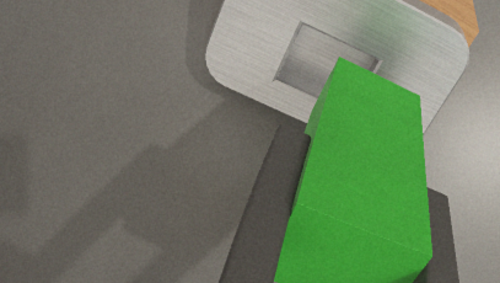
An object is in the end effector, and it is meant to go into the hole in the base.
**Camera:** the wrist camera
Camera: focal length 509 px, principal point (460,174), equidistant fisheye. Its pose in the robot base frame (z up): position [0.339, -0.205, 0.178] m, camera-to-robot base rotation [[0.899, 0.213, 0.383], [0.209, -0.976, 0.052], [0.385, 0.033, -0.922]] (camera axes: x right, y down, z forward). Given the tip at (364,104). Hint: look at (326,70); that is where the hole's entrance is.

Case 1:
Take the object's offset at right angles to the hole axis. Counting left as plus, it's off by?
-13.2 mm
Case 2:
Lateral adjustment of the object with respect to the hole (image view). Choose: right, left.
Left
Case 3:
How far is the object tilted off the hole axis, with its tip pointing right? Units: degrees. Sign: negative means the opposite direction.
0
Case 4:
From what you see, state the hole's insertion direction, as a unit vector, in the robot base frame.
[0.10, 0.57, -0.82]
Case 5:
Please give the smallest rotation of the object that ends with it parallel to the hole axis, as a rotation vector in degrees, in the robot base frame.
[0, 0, 0]
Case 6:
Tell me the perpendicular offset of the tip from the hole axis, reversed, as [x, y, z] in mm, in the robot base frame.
[-13.0, -1.0, -2.4]
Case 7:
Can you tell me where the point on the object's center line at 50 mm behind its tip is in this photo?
(349,219)
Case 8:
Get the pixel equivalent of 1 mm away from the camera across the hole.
3.0
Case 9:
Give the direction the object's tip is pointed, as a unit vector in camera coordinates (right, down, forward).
[-0.10, -0.56, 0.82]
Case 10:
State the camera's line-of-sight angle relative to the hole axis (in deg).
24°
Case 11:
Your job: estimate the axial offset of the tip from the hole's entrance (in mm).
18.7 mm
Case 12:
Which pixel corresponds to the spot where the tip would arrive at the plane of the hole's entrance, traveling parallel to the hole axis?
(368,77)
